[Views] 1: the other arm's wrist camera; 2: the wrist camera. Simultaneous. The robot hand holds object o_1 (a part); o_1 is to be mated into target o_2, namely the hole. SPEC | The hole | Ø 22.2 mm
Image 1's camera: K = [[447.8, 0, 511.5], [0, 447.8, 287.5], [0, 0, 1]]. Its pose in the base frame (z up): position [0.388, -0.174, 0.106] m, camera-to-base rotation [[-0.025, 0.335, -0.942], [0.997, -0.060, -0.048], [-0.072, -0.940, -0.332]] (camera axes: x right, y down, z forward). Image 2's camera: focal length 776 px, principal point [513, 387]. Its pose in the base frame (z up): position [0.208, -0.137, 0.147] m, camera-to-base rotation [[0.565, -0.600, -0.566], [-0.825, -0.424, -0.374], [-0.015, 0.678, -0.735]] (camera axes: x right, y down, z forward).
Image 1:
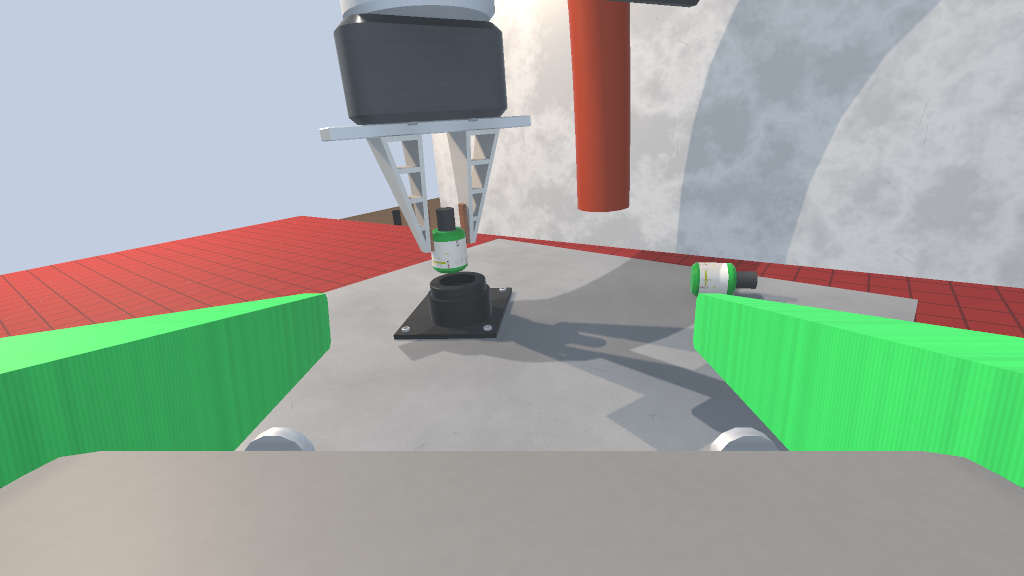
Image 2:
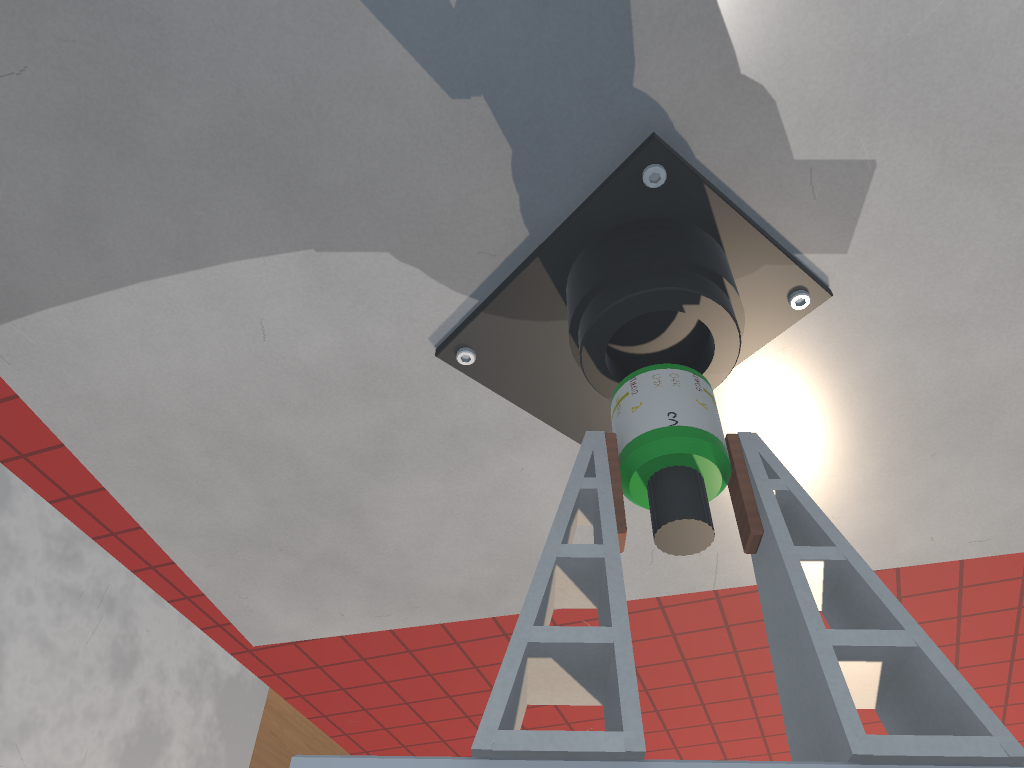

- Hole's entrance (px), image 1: [457, 279]
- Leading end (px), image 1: [450, 269]
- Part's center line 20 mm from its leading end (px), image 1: [447, 236]
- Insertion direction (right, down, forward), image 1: [0.07, 0.94, 0.33]
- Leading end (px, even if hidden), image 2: [660, 395]
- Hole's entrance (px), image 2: [659, 353]
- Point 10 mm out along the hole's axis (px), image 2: [666, 387]
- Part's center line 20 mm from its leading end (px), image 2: [672, 468]
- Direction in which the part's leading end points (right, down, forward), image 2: [0.03, -0.67, 0.74]
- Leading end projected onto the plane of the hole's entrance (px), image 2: [657, 378]
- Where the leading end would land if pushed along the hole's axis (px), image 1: [451, 277]

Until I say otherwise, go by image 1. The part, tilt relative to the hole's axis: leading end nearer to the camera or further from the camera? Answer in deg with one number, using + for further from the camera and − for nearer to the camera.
+1

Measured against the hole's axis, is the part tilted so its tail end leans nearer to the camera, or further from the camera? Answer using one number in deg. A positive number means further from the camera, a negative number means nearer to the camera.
-1

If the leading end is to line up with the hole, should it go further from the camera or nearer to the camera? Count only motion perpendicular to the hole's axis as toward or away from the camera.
Nearer

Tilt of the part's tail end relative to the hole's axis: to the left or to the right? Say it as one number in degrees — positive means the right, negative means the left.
+1

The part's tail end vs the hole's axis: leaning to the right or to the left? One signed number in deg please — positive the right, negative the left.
+1
